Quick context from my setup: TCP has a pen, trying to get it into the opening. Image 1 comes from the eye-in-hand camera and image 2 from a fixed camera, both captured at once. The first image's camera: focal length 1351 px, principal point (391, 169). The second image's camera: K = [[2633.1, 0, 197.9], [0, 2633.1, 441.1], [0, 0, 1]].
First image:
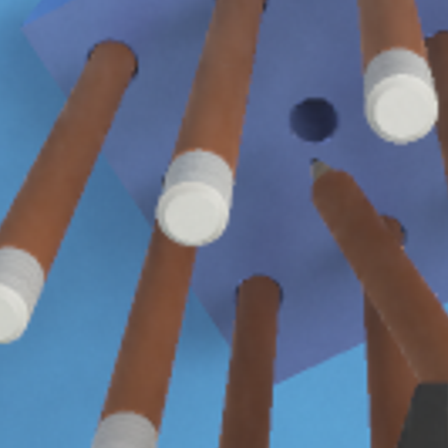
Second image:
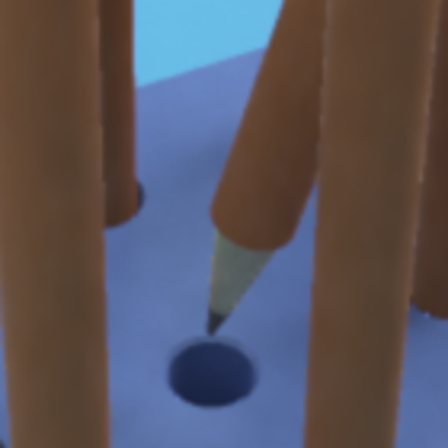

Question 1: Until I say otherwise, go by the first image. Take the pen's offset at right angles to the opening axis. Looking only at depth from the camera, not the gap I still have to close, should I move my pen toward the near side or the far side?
Toward the near side.

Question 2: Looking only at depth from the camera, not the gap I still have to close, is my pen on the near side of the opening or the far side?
It's on the far side.

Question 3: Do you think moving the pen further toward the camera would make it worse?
No

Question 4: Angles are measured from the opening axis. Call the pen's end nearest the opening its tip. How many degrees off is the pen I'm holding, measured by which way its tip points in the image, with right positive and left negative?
-14°

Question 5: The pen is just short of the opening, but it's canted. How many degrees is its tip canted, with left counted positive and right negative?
+14°
